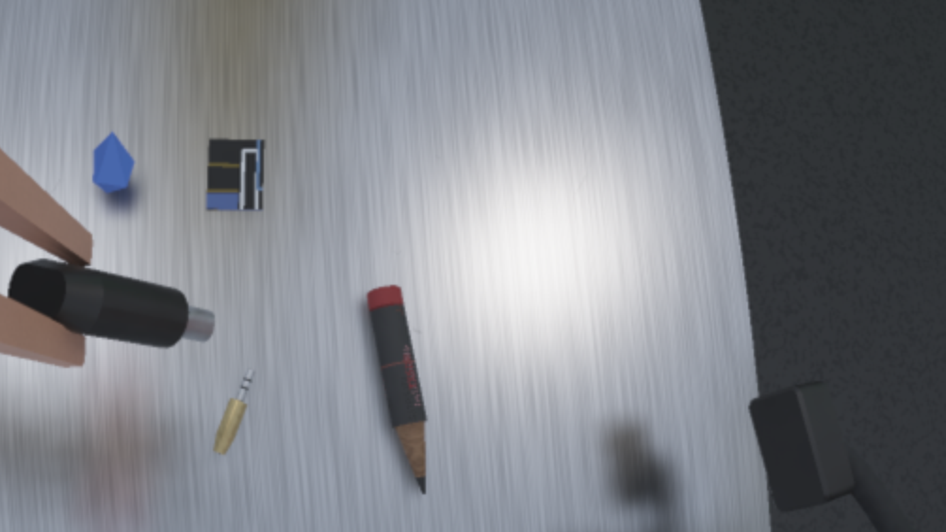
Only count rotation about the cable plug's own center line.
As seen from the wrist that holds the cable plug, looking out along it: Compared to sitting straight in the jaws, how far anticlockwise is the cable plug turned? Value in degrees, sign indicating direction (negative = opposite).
-17.7
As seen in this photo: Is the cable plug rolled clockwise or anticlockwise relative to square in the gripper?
Clockwise
